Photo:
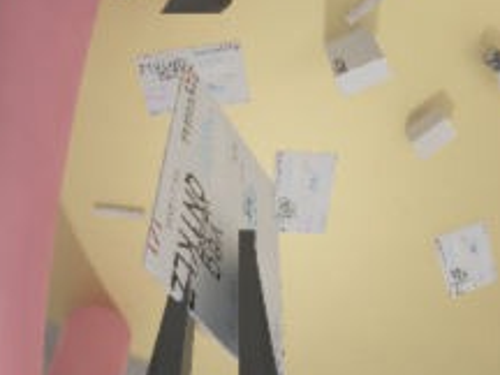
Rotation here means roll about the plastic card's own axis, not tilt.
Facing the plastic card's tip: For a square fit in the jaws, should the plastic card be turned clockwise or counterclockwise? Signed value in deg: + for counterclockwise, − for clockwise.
31
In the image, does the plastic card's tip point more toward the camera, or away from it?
Away
